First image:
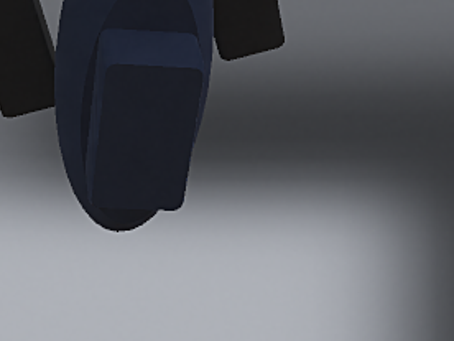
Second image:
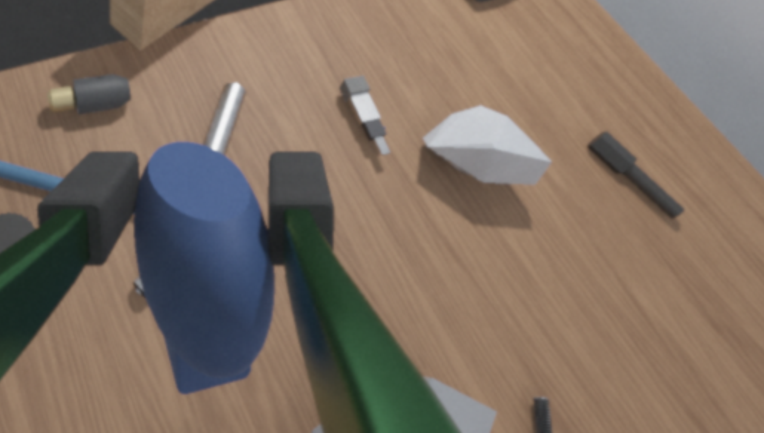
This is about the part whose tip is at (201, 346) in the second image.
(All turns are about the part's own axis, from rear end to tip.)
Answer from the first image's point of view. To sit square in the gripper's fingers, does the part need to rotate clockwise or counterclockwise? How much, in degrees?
Counterclockwise, 20°
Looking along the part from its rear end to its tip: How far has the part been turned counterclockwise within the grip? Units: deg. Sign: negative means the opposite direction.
+20
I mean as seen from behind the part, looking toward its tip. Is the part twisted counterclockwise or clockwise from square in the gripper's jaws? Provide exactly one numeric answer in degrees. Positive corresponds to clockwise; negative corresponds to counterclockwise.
-20
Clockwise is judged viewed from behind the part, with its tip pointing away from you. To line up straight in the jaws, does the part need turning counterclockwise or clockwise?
Clockwise
